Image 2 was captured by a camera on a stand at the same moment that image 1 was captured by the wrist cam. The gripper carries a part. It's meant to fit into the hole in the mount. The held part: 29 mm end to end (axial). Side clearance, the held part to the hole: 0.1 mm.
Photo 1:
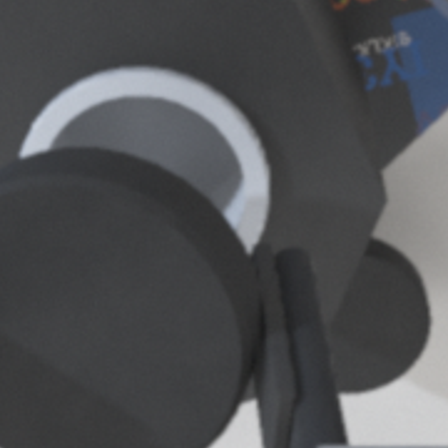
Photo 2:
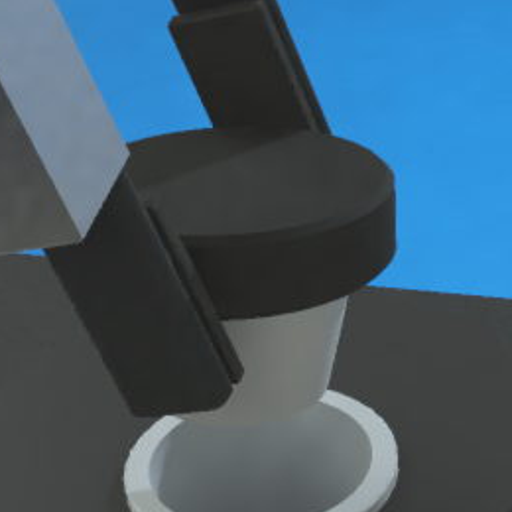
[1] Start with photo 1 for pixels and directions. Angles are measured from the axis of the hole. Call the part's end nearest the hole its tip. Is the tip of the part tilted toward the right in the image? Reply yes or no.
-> yes
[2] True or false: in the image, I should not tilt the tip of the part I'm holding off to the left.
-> False
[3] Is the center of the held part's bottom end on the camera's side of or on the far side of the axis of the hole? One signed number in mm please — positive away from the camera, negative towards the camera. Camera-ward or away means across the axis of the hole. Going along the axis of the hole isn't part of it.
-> 1.6
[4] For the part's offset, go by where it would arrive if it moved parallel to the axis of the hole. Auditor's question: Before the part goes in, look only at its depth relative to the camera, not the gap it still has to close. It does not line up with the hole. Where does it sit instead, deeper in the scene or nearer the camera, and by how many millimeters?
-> Deeper in the scene, 1.6 mm
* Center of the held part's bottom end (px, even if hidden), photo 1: [133, 239]
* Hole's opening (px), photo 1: [141, 193]
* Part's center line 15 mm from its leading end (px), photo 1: [105, 288]
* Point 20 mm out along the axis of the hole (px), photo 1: [128, 254]
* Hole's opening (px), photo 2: [260, 459]
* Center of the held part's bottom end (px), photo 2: [239, 385]
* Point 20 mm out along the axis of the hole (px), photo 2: [244, 333]
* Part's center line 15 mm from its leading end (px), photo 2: [233, 279]
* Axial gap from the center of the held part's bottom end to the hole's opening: 11.9 mm
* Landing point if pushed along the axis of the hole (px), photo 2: [248, 458]
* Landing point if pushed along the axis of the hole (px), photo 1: [141, 203]
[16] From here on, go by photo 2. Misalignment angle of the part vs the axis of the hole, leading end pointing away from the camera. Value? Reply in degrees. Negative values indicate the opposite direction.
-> -8
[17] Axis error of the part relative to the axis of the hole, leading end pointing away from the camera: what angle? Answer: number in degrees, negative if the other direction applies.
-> -8
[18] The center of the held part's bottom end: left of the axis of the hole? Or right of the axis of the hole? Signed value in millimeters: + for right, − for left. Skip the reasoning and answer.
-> -1.5
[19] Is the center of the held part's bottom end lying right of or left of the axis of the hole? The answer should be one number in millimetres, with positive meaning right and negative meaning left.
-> -1.5
